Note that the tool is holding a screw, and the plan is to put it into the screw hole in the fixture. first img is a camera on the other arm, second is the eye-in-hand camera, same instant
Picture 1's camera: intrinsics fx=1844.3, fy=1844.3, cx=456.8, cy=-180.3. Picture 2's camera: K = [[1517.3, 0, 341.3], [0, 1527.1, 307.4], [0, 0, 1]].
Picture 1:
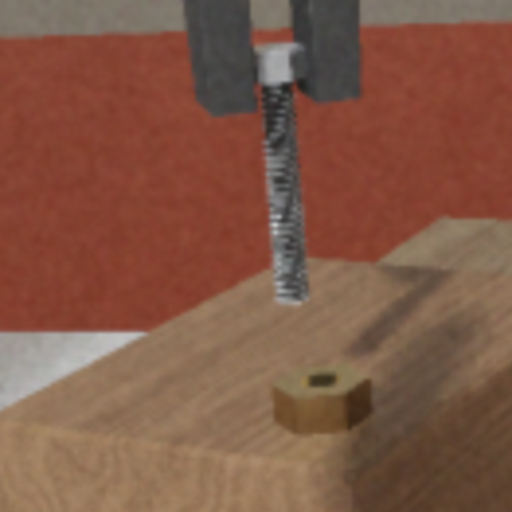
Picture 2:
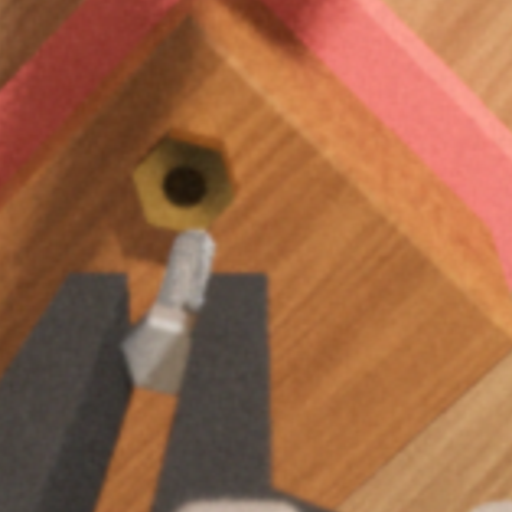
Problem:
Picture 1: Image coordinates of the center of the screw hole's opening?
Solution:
[320, 380]

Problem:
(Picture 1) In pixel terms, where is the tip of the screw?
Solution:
[292, 299]

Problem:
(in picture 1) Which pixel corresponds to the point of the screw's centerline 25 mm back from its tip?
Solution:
[276, 77]

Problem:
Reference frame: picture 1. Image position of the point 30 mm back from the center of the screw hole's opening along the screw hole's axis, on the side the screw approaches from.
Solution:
[300, 110]

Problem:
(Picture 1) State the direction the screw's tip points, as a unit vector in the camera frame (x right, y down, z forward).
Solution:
[0.07, 1.00, 0.05]

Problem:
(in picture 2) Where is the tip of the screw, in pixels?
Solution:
[194, 247]

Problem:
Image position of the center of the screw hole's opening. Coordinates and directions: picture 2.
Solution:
[184, 187]

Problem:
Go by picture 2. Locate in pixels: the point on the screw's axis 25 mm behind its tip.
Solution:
[167, 344]

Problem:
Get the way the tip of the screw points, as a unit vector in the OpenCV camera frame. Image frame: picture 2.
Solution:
[0.00, -0.35, 0.94]

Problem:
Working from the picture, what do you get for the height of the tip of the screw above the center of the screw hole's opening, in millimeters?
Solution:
8 mm

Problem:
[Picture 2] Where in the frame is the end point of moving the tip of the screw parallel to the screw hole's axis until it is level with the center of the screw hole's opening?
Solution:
[201, 222]

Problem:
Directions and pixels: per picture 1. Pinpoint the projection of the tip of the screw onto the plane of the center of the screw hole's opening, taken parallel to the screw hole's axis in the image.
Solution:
[298, 372]

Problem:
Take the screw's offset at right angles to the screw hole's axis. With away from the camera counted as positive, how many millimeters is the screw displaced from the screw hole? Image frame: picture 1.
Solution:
3 mm

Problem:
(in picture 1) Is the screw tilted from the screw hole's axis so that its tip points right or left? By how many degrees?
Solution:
0.0°

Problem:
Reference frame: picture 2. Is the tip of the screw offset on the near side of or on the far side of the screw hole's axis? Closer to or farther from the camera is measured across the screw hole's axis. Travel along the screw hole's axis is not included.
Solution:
far side

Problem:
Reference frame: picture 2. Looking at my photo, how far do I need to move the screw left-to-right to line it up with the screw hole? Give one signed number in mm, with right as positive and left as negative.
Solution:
-3 mm

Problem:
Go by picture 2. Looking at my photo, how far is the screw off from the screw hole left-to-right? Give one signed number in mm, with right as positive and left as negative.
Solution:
+3 mm
